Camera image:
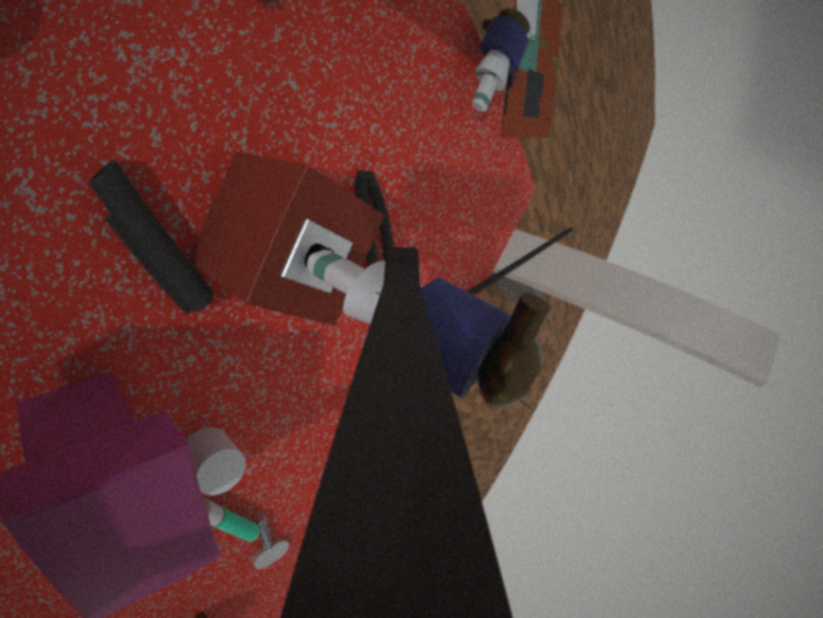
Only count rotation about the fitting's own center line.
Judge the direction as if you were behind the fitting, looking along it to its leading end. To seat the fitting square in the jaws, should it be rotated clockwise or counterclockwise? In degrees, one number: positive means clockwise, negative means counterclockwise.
-11.7
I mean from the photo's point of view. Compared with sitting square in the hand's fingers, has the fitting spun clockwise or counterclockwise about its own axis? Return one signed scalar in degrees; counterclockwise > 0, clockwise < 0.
-11.7
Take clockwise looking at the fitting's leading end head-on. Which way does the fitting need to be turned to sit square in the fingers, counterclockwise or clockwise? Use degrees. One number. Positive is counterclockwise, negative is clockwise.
-11.7
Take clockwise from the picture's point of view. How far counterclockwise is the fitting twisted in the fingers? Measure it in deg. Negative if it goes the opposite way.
-11.7
